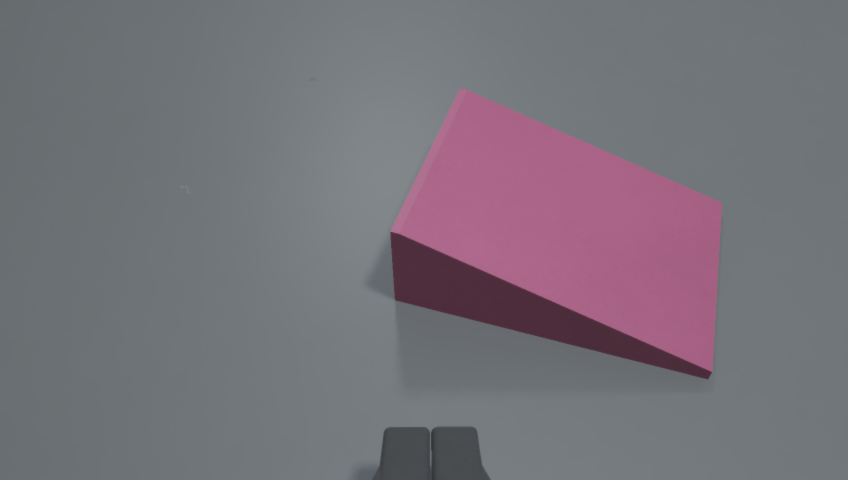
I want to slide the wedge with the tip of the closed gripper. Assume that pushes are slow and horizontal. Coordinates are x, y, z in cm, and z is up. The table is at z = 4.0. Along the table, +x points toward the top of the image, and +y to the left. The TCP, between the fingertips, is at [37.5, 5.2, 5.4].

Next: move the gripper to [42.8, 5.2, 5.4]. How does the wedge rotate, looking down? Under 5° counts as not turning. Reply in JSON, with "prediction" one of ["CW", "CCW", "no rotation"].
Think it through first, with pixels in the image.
The push goes from [430, 479] to [429, 251].
In the image, it goes mostly up.
The center of mass is at [532, 222]. Projected to the push's height, it's at [534, 206].
The push's line passes left of the center of mass.
Pushing up, left of the center of mass, turns it clockwise.
Answer: {"prediction": "CW"}
